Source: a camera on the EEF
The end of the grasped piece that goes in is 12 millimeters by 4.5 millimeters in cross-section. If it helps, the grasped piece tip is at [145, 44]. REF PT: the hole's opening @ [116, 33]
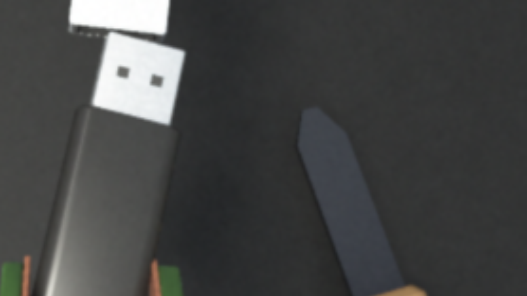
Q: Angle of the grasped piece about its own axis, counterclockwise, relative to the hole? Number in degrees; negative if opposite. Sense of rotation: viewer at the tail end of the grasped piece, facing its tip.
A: -6.7

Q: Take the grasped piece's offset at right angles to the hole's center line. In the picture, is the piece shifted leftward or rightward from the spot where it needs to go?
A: It's shifted rightward.

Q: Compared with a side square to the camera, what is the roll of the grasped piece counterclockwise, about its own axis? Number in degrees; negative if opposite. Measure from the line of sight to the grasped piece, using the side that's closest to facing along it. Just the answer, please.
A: -7.7

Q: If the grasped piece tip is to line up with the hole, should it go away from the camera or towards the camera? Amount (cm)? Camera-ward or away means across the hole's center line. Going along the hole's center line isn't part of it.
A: 0.07 cm away
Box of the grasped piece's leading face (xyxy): [105, 31, 185, 57]
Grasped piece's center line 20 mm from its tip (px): [117, 169]
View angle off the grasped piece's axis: 75.2°
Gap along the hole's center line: 0.14 cm
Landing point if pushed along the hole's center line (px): [146, 35]
